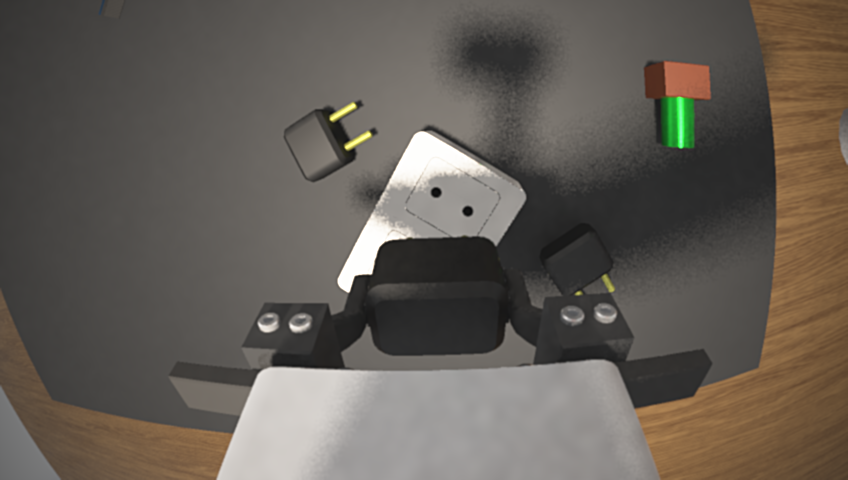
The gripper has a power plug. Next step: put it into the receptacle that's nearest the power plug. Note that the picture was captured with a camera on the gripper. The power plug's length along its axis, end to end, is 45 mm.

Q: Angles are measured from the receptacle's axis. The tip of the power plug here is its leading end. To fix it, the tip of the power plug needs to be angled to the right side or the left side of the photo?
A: It needs to be angled to the right side.
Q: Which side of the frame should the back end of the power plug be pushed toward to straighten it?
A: Left
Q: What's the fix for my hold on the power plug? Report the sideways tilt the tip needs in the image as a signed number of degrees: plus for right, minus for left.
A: 6.6°
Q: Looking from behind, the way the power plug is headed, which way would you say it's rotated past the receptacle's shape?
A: Counterclockwise.
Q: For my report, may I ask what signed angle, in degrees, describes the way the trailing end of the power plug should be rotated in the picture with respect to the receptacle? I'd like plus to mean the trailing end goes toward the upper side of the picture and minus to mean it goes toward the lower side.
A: +13.0°
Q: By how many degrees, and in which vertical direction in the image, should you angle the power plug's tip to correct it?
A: 13.0° down
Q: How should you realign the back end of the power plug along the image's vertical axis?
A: Tilt it up
